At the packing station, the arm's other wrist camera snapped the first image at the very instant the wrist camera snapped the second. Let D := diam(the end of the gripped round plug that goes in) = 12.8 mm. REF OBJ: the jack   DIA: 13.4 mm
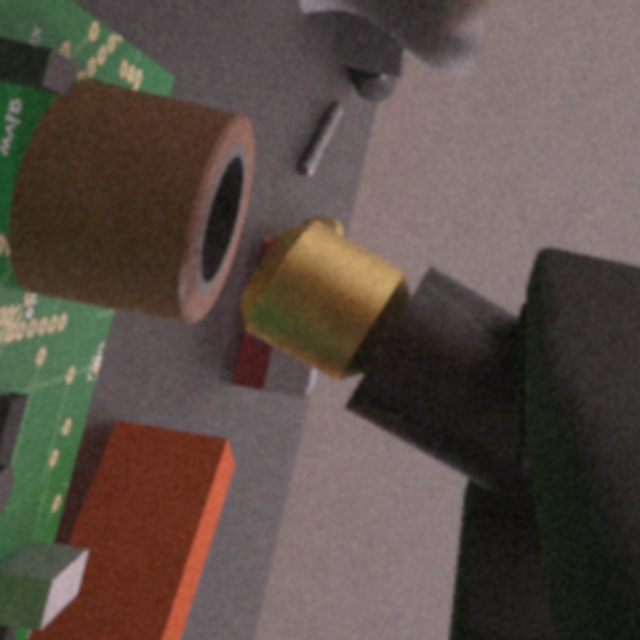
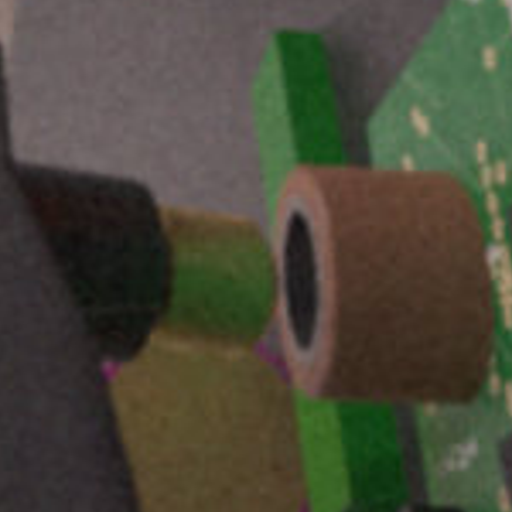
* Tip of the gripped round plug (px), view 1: [266, 265]
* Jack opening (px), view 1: [222, 218]
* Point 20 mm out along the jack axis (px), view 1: [416, 259]
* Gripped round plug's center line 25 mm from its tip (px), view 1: [479, 387]
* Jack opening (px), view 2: [300, 279]
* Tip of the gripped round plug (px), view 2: [254, 288]
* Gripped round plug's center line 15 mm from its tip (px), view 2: [115, 268]
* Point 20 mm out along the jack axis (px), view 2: [101, 272]
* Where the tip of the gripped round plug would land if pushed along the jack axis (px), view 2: [312, 290]
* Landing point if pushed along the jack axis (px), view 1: [209, 253]
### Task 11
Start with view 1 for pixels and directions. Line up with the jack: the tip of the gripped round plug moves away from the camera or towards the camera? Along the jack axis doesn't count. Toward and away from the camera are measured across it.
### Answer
Away
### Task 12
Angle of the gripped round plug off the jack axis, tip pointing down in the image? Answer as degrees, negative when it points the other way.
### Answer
-19
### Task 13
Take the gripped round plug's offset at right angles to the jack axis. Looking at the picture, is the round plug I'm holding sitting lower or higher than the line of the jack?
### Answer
lower
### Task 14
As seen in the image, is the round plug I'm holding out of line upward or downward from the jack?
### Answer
downward
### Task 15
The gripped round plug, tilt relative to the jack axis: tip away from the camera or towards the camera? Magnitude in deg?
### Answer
0 degrees
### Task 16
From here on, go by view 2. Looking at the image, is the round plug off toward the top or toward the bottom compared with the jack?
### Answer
It's off toward the bottom of the image.
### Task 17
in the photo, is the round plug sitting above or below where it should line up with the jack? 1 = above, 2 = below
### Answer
2
